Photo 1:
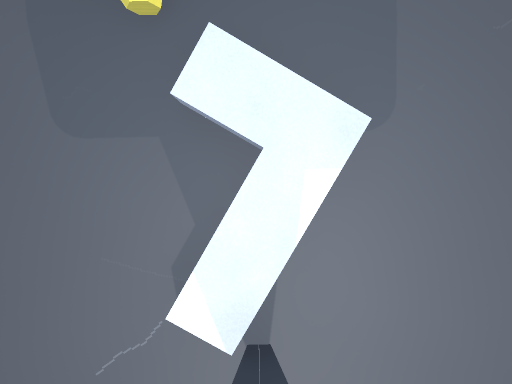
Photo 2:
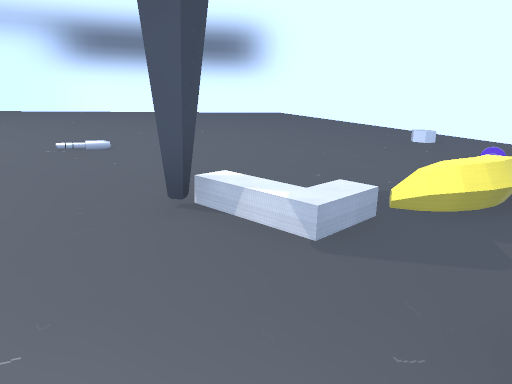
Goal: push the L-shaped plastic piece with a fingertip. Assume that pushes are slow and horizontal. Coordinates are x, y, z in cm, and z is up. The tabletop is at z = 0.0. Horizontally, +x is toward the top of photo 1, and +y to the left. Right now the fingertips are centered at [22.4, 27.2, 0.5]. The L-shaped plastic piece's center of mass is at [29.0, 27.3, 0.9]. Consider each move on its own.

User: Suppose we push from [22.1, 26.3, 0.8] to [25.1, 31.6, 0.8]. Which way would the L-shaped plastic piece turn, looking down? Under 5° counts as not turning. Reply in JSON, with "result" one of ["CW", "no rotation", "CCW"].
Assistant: {"result": "CW"}

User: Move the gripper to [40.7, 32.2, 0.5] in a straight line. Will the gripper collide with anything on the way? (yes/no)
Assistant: yes

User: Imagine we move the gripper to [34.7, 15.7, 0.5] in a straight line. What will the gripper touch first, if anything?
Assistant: Nothing

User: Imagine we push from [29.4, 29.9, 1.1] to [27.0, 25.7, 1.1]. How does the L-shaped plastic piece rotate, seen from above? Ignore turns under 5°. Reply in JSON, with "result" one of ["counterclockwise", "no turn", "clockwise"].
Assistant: {"result": "counterclockwise"}

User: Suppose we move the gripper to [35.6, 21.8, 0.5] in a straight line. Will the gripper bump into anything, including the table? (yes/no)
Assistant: yes

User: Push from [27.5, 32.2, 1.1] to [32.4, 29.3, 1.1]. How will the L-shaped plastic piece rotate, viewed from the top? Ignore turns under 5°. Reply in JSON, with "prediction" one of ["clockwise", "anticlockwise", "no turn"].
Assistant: {"prediction": "clockwise"}

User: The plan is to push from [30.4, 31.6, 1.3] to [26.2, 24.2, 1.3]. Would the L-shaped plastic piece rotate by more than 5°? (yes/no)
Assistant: yes

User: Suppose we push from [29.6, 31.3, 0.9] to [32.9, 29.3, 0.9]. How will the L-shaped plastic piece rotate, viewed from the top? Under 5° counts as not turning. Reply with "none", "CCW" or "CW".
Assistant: CW

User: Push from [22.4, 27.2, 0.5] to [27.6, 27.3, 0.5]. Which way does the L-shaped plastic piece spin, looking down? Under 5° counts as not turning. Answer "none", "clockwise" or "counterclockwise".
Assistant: clockwise

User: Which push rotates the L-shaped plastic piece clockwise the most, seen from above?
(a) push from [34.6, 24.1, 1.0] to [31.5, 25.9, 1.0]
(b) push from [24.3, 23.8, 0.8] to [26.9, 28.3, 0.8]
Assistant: (b)

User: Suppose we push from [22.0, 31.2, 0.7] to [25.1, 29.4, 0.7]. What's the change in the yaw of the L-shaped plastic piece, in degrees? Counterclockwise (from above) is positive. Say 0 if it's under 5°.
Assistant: 0

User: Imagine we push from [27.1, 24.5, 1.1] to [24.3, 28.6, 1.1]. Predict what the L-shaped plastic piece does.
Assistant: It slides, and turns clockwise by about 15° (seen from above).

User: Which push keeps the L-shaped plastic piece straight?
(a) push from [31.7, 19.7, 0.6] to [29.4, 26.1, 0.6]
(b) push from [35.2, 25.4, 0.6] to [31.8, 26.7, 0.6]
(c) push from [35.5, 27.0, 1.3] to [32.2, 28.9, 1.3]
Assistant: (b)
